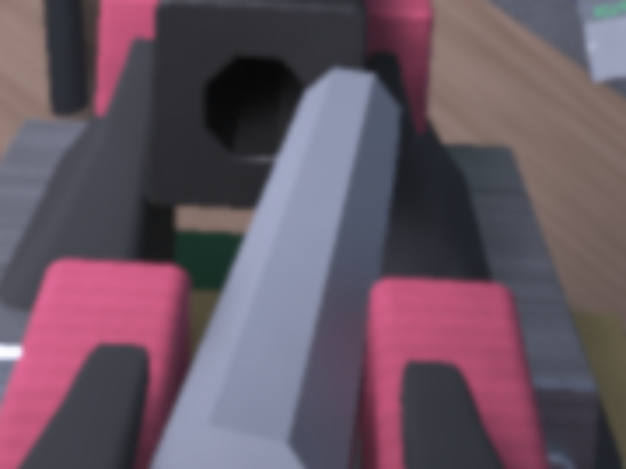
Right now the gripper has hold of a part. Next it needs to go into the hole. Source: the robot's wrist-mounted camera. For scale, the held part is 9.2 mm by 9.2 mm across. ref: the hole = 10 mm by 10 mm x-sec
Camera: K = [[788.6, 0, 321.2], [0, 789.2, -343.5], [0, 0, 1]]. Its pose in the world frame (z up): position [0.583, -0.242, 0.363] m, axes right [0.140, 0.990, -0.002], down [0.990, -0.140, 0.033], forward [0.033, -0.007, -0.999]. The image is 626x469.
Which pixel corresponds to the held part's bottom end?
(350, 120)
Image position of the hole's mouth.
(256, 108)
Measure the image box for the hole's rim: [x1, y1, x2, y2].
[203, 57, 308, 159]
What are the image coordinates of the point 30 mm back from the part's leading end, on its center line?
(283, 371)
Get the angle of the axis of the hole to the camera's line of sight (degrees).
31.8°
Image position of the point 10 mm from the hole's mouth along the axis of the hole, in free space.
(245, 179)
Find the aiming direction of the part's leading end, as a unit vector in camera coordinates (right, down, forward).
[0.17, 0.09, 0.98]
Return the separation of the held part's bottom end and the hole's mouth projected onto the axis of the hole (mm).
1.1 mm
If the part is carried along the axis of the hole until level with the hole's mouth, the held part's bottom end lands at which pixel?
(350, 113)
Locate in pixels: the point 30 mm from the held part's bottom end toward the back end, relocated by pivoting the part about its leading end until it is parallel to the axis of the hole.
(368, 443)
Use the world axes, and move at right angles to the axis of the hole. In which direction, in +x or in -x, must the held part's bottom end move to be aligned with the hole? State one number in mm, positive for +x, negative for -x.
-1.8
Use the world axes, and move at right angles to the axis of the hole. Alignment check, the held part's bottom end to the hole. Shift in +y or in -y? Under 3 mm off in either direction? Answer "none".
-y
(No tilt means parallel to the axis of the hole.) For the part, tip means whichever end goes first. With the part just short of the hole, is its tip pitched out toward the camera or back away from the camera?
Back away from the camera
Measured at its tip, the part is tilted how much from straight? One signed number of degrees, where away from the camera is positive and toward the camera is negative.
+6.7°
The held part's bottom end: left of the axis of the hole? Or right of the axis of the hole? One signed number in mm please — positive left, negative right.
-9.2
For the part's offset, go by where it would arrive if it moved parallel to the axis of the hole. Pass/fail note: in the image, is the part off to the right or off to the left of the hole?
Off to the right
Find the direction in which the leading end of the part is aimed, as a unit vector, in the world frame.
[0.15, 0.14, -0.98]
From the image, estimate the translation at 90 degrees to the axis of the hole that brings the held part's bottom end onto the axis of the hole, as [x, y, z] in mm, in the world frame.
[-1.8, -9.0, 0.0]
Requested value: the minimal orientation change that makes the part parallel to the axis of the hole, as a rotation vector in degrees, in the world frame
[-8, 8, 0]
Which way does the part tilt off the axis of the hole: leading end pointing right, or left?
right
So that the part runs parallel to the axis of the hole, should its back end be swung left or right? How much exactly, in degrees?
right, 9.7°
